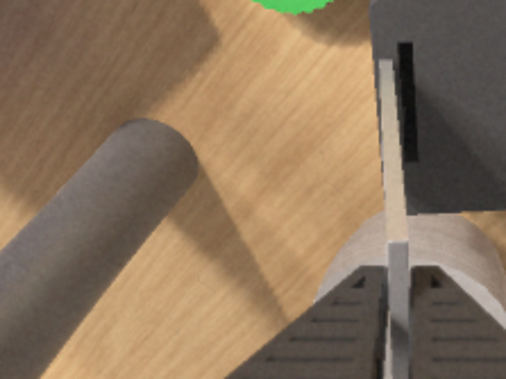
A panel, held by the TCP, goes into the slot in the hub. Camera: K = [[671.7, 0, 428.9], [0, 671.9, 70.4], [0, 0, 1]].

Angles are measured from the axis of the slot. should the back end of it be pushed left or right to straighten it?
left
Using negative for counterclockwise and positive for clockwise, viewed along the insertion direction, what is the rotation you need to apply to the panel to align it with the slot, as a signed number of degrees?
-2°
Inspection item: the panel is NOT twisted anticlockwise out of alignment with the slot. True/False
True
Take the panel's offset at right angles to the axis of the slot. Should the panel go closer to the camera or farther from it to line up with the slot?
Closer
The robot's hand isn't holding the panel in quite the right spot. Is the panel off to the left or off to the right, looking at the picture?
It's off to the left.
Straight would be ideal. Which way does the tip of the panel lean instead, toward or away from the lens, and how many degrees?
Away from the lens, 2°
